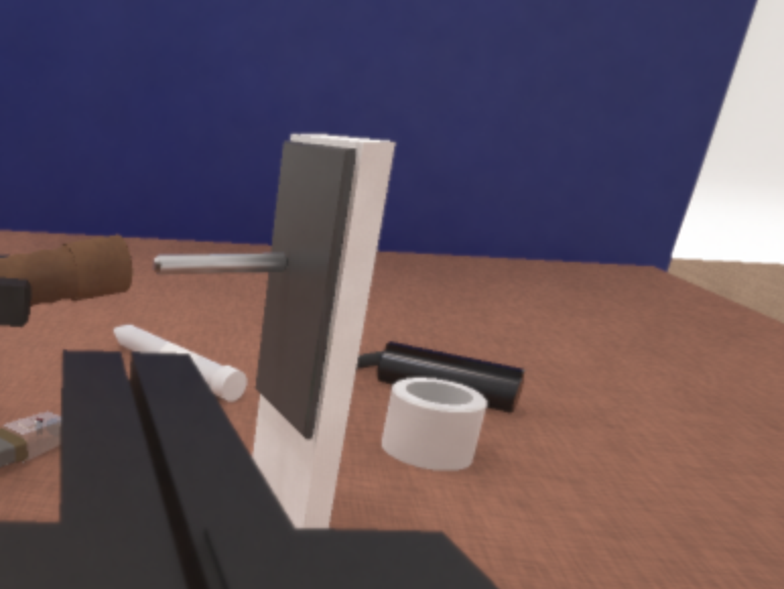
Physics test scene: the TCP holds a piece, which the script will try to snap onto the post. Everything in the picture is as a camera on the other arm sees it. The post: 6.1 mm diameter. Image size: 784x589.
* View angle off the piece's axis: 69°
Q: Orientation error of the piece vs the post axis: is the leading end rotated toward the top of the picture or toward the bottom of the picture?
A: Up
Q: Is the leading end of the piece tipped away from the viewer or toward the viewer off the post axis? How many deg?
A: Away, 9°
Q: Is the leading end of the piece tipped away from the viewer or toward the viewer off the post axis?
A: Away
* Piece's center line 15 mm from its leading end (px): (75, 271)
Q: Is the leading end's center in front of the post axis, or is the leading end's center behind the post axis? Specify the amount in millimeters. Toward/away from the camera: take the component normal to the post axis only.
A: Hard to tell from this view: probably between 7.0 mm in front and 5.0 mm behind. A closer look or another angle would help.
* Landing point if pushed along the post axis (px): (155, 262)
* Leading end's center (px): (121, 263)
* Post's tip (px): (154, 265)
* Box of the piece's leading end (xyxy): [111, 234, 133, 291]
